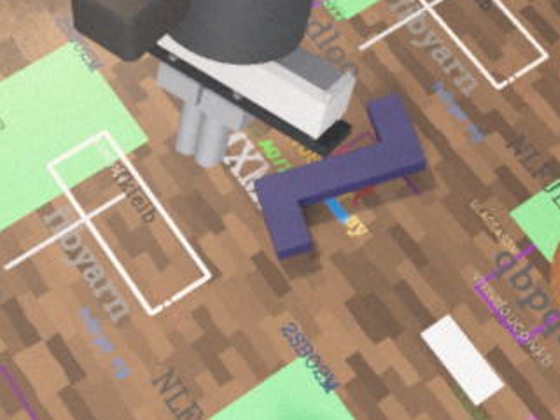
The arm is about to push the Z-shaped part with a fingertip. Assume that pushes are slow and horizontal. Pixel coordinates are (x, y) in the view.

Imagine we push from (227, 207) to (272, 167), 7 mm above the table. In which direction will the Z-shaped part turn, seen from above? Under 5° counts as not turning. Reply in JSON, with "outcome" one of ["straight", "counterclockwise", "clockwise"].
{"outcome": "clockwise"}
